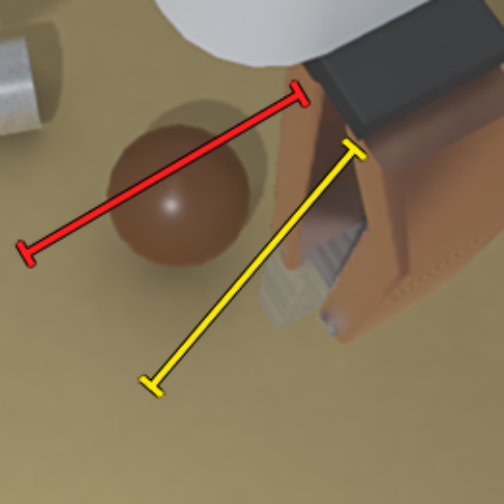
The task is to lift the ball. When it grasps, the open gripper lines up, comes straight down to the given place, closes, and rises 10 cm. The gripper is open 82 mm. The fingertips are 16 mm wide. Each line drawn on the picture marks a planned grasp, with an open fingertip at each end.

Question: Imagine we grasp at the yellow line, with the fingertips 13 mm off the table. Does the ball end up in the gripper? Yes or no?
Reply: No
